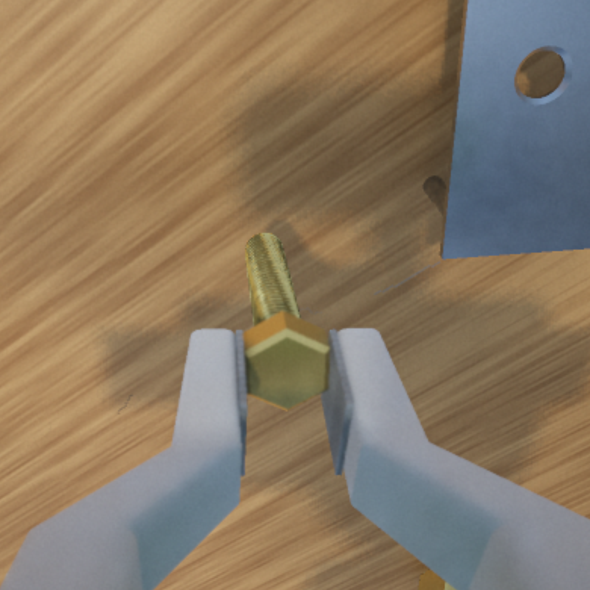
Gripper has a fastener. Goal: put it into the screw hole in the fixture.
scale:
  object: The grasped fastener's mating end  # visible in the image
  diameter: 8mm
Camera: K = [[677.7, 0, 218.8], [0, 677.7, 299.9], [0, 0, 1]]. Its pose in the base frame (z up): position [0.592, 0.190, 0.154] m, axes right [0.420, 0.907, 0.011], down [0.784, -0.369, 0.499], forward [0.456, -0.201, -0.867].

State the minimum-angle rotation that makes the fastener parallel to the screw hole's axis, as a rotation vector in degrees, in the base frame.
[1, 2, 0]
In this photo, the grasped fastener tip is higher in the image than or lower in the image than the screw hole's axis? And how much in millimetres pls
Lower, 33.9 mm
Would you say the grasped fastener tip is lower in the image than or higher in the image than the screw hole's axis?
Lower
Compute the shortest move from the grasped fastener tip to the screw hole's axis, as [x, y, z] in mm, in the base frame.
[-9.9, 59.3, 0.0]
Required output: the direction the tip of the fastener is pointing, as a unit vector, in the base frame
[0.03, -0.02, -1.00]
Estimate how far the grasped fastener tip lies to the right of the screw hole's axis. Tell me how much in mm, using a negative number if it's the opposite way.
-49.7
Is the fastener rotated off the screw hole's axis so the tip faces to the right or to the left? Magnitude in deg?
0°
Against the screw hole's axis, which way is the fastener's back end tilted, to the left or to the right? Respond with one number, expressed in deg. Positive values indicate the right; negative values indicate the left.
0
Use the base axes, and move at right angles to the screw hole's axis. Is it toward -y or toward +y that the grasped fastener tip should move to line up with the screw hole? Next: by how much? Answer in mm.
+y, 59.3 mm
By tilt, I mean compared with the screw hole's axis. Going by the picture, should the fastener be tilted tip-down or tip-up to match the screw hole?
tip-up
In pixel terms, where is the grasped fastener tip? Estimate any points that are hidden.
(263, 249)
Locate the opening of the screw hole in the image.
(543, 75)
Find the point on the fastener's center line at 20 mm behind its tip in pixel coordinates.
(272, 294)
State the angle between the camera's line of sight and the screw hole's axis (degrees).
27°
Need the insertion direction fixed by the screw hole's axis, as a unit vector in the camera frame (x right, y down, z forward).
[-0.01, -0.50, 0.87]
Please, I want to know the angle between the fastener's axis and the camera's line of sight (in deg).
24°
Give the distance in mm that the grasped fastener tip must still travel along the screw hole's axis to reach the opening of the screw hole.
1.3 mm
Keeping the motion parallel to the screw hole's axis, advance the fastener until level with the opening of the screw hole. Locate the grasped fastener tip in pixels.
(263, 247)
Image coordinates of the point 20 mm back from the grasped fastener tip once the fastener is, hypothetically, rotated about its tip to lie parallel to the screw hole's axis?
(271, 298)
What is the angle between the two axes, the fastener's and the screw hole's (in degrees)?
2°
